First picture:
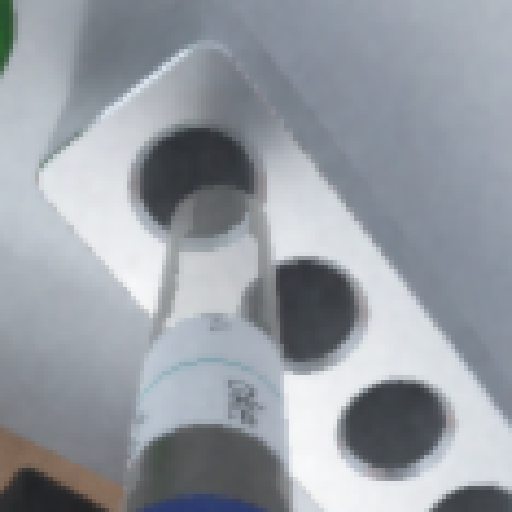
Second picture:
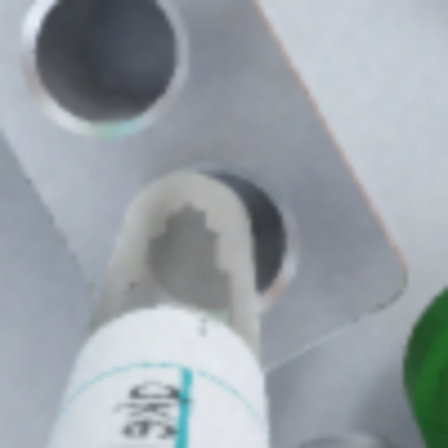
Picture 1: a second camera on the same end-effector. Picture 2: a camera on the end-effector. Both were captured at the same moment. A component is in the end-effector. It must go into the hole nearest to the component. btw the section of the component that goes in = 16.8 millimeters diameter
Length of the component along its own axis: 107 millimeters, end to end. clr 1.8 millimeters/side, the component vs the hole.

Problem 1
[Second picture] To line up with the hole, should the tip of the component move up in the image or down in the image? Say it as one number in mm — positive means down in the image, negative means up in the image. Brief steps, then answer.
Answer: Tip at [187, 233], hole at [214, 245]
Gap along the axis ≈ 11.5 mm
Pushed straight in, it lands at [192, 216]
Its miss has a component of 28.3 px up in the image
Scale that way ≈ 6.9 px/mm
Offset = 28.3 / 6.9 = 4.1 mm
Answer: 4.1

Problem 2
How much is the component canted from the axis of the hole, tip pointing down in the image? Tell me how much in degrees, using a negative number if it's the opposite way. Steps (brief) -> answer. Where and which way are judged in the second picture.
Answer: Tip at [187, 233]
50 mm back along its center line: [169, 384]
If it were straight, that would be at [157, 346]
The difference has a component of 38.1 px down in the image
At about 10.6 px/mm, that's 38.1 / 10.6 = 3.6 mm
Its tail end leans asin(3.6 / 50) = 4° that way, so its tip points up in the image
Answer: -4

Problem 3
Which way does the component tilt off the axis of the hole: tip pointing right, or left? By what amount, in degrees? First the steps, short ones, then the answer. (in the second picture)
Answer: Tip at [187, 233]
50 mm back along its center line: [169, 384]
If it were straight, that would be at [157, 346]
The difference has a component of 11.0 px right
At about 11.34 px/mm, that's 11.0 / 11.34 = 1.0 mm
Its tail end leans asin(1.0 / 50) = 1° that way, so its tip points left
Answer: left, 1°
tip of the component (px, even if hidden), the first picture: [220, 233]
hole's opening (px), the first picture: [197, 187]
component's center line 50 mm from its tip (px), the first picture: [214, 367]
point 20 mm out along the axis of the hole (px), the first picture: [197, 233]
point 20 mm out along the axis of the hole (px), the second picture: [209, 279]
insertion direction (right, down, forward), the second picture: [-0.01, 0.02, 1.00]
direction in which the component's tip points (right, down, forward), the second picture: [-0.03, -0.05, 1.00]
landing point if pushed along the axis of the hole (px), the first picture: [219, 207]
